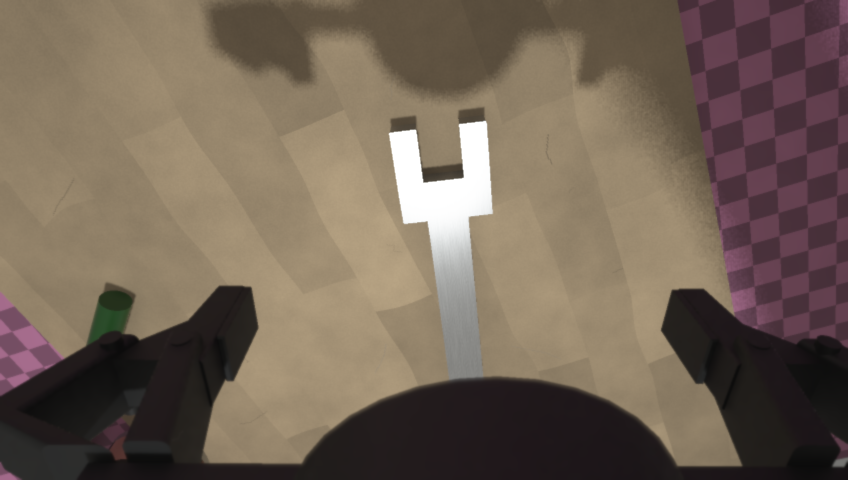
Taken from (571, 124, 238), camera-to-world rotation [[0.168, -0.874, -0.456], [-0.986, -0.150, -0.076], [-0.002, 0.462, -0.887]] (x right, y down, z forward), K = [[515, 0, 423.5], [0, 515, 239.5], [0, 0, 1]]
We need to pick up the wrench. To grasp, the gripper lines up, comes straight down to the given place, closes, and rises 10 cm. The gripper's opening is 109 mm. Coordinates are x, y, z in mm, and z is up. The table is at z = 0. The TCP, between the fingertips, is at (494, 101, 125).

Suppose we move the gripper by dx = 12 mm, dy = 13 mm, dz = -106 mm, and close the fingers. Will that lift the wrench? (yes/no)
no
